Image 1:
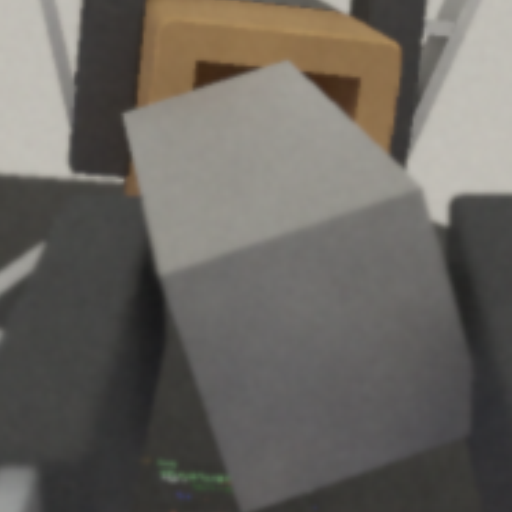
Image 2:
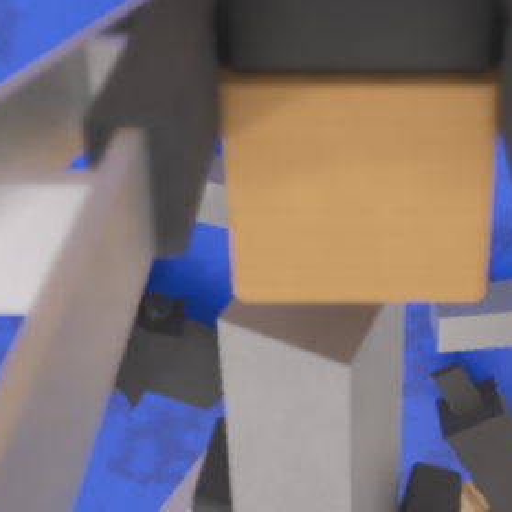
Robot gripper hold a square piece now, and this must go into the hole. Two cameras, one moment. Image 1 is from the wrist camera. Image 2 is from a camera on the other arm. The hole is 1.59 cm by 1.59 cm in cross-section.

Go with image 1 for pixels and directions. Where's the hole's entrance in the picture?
(269, 151)

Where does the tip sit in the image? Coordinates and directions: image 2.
(314, 292)

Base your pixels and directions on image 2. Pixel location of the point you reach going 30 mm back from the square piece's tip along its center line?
(319, 481)

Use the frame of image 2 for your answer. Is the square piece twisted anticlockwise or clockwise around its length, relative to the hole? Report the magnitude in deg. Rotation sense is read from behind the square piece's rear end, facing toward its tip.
anticlockwise, 23.9°

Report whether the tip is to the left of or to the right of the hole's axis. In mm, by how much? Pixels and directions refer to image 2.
left, 5 mm

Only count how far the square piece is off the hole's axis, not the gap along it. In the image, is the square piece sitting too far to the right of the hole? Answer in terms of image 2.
No

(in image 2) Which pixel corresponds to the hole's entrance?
(359, 219)

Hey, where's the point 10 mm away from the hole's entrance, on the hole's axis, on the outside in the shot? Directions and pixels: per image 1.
(285, 174)

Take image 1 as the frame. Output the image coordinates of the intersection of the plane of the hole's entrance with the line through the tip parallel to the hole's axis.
(219, 144)

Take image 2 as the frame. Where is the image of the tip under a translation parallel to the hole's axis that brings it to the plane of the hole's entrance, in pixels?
(312, 220)

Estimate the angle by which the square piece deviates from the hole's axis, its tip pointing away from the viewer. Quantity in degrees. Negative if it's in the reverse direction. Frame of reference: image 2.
0.0

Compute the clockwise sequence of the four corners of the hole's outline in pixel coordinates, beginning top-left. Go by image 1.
(195, 60), (361, 77), (339, 237), (177, 224)

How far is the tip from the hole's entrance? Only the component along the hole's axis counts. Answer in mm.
10 mm

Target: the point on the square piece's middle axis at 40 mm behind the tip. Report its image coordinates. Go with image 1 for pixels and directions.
(306, 307)

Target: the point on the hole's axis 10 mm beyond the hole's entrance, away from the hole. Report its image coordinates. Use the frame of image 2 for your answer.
(359, 293)

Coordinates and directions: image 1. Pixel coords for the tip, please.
(231, 166)

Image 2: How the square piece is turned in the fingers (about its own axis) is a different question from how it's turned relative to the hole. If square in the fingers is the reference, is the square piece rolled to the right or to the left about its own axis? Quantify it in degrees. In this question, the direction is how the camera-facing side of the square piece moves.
left, 16.3°

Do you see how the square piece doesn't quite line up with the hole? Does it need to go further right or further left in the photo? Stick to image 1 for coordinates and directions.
It needs to go further right.

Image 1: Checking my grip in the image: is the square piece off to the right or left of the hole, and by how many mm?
Left, 5 mm

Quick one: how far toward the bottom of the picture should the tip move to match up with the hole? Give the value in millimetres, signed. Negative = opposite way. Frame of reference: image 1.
+1
